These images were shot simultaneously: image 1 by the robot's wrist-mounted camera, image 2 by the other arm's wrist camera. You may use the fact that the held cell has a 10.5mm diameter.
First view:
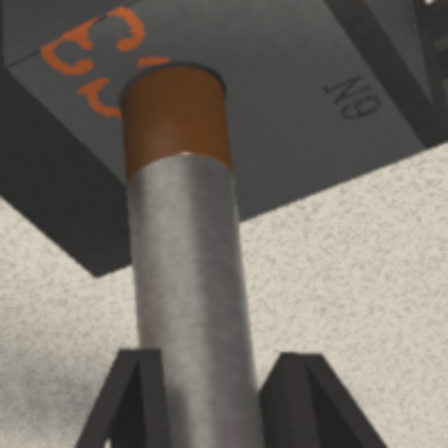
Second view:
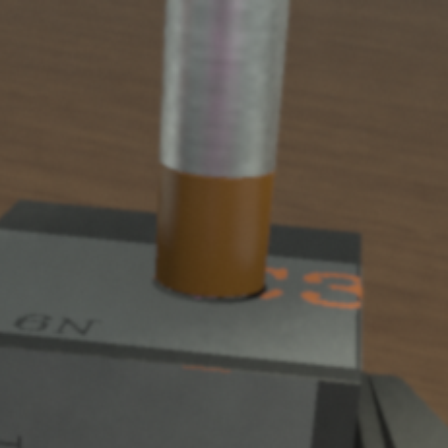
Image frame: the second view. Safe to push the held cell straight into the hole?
Yes. It's lined up and straight, so guide it straight in.
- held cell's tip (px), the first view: (171, 99)
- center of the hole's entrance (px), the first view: (171, 98)
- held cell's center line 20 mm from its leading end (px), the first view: (186, 260)
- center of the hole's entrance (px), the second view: (209, 284)
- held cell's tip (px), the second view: (209, 282)
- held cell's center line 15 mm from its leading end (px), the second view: (219, 122)
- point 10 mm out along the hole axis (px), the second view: (216, 179)
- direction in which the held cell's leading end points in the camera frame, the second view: [-0.08, 0.89, 0.45]
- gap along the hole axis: 0 mm
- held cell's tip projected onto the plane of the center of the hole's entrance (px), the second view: (209, 284)
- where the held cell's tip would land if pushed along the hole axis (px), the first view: (171, 98)
